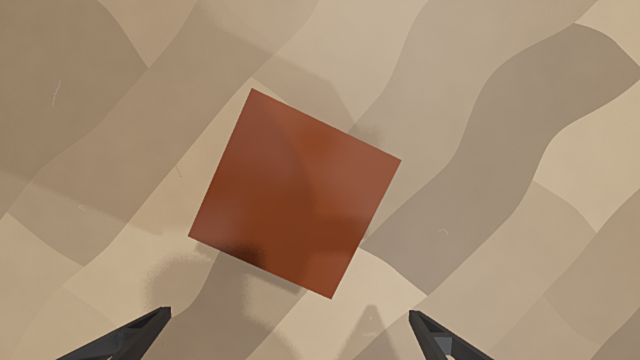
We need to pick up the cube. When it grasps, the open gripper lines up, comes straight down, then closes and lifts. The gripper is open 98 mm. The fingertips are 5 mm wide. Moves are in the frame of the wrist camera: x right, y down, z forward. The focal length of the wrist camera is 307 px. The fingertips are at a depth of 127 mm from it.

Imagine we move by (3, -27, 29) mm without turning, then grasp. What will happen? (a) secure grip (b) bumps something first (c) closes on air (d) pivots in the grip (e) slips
e
